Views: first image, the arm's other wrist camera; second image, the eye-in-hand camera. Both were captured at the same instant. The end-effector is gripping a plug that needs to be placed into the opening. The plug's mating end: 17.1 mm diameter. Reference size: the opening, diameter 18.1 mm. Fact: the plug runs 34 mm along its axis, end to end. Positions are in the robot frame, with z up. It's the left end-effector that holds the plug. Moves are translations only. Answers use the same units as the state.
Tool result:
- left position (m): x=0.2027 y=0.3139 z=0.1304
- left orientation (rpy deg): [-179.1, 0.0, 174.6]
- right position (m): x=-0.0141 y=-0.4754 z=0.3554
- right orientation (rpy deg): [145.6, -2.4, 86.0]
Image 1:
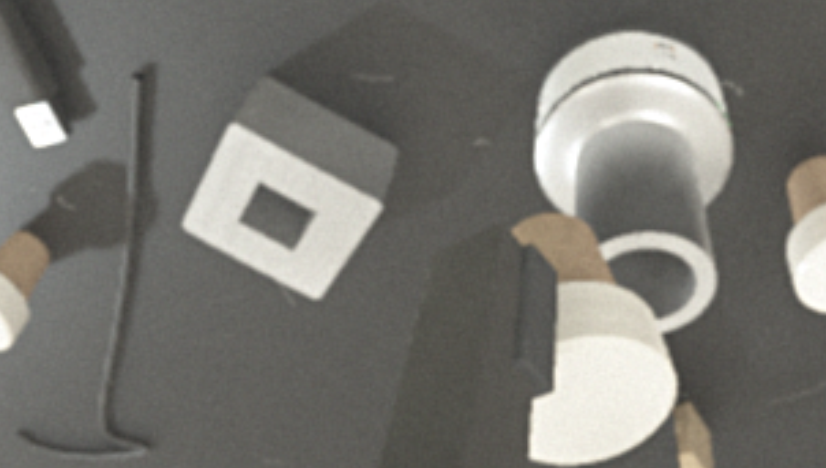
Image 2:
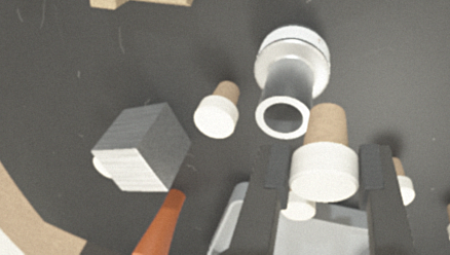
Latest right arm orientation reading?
[145.6, -2.4, 86.0]
